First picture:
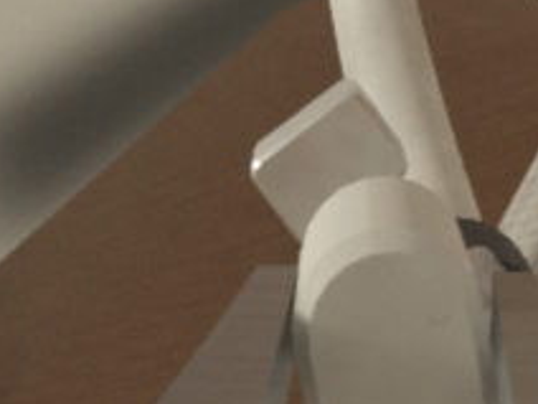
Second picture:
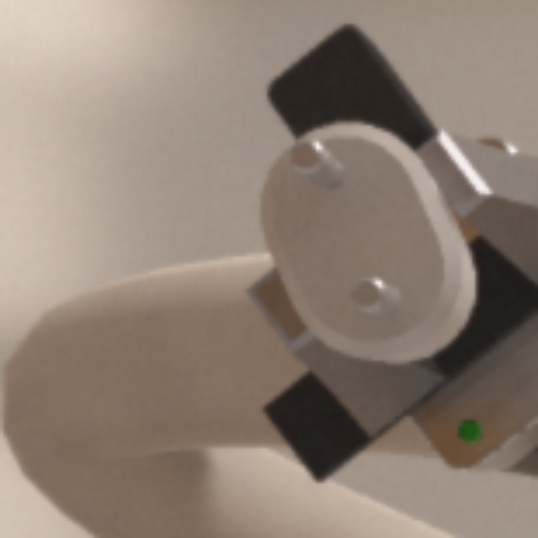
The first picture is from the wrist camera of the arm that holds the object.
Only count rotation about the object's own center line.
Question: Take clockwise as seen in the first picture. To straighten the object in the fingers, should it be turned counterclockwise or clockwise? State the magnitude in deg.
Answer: Clockwise, 13.7°
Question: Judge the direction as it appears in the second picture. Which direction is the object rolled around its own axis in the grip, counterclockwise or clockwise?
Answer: Clockwise
